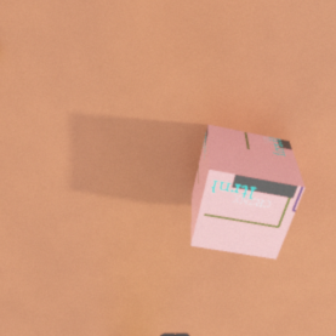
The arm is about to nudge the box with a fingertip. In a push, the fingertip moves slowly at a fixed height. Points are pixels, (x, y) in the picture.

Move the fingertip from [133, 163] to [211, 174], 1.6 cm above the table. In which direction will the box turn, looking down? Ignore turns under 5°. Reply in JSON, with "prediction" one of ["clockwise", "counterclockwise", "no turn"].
{"prediction": "no turn"}
